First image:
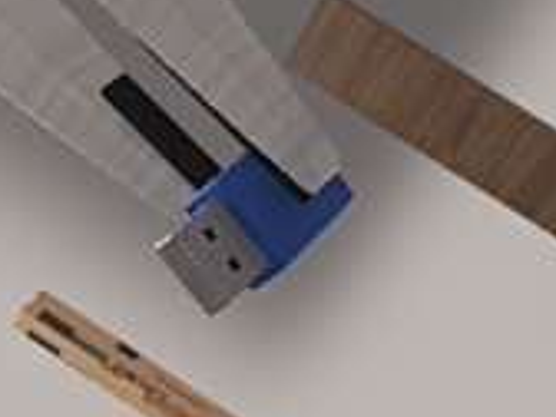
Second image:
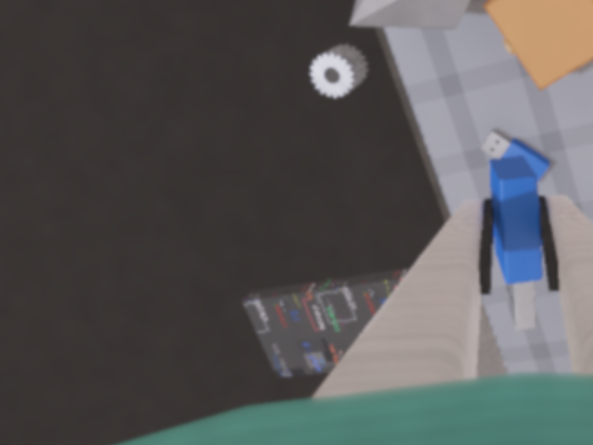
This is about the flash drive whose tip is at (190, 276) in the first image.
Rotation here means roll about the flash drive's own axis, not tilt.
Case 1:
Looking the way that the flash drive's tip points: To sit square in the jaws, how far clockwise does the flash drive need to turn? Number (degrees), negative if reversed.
9.2
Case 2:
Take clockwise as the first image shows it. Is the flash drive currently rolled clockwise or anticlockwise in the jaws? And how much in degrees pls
Clockwise, 9.2 deg
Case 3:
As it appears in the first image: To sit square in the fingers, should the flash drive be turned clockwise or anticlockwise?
Anticlockwise
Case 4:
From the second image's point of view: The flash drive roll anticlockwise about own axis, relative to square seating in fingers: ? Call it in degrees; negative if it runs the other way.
9.2
